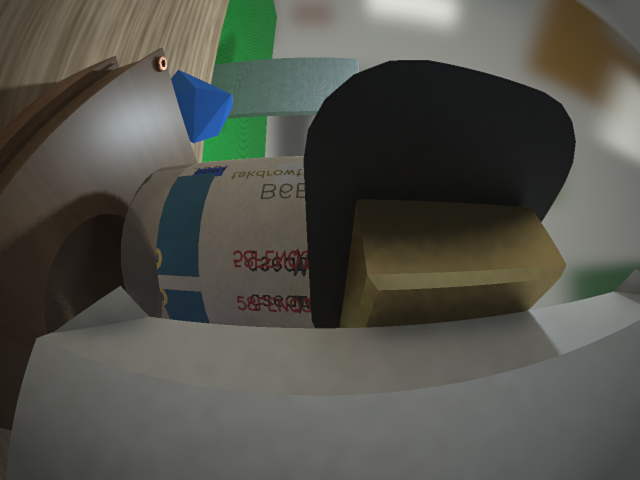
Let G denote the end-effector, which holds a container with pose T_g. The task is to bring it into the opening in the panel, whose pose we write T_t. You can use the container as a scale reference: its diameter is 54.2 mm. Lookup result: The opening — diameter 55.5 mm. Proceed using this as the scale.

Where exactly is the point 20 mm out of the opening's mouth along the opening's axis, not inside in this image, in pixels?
x=168, y=315
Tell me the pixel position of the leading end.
x=173, y=253
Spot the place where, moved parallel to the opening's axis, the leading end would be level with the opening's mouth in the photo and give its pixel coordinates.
x=139, y=251
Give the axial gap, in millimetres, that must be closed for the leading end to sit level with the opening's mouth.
14.2 mm
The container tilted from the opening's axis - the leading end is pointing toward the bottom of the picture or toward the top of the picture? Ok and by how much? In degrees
down, 1°
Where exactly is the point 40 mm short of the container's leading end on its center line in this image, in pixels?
x=296, y=254
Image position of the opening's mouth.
x=116, y=306
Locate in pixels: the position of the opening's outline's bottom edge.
x=121, y=392
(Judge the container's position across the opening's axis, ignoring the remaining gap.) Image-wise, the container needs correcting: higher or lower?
Lower
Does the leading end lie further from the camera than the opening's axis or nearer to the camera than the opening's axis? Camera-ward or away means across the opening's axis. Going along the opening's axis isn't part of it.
further
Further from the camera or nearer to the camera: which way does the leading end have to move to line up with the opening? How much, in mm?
nearer, 10.9 mm
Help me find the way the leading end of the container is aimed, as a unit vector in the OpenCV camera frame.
[-1.00, 0.00, 0.04]
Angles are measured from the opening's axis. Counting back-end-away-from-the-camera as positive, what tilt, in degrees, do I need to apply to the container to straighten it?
2 degrees
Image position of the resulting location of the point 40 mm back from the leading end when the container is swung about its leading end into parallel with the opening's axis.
x=297, y=256
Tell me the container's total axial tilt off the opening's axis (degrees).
2°
